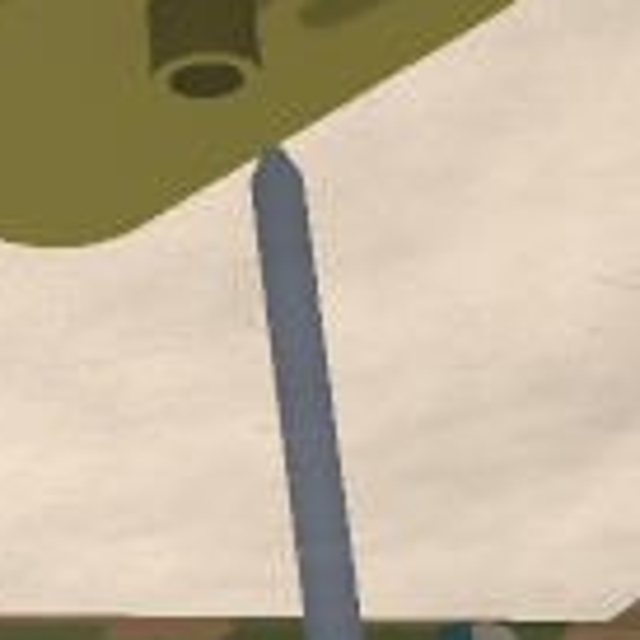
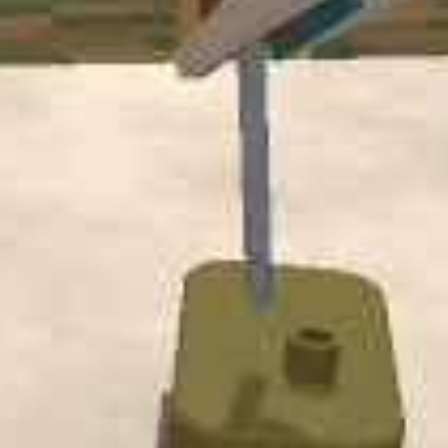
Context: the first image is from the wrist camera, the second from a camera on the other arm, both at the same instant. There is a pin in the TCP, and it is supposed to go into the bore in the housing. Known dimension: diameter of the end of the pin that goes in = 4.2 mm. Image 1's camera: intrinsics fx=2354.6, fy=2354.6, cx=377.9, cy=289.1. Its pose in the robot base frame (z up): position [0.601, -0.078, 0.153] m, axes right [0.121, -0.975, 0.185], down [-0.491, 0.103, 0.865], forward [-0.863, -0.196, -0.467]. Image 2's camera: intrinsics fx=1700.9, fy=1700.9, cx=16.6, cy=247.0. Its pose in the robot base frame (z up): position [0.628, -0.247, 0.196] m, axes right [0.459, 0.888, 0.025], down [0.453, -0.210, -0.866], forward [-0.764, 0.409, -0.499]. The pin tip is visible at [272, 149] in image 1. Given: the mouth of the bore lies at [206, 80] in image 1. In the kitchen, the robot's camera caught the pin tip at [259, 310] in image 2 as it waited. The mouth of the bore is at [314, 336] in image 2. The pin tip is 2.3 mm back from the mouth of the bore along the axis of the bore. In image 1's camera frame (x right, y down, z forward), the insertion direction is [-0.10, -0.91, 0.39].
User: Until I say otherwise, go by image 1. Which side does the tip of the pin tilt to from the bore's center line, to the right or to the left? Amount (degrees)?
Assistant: Left, 2°
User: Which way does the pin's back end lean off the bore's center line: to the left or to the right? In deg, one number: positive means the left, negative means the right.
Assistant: -2
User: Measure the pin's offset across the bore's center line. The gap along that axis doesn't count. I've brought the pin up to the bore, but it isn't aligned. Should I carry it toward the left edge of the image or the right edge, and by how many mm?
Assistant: The left edge, 5 mm
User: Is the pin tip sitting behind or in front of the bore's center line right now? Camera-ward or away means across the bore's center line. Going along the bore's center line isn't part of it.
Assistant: Behind
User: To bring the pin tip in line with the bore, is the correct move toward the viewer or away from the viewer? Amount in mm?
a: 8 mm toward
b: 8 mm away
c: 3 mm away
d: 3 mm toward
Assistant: a
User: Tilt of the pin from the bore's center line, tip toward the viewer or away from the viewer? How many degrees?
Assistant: Toward, 9°
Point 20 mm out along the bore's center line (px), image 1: [227, 325]
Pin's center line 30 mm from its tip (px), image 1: [321, 528]
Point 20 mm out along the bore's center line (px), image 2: [328, 216]
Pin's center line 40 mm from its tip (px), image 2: [251, 57]
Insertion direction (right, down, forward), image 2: [-0.04, 0.92, 0.39]
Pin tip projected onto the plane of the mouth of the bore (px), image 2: [258, 323]
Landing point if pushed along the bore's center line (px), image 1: [270, 122]
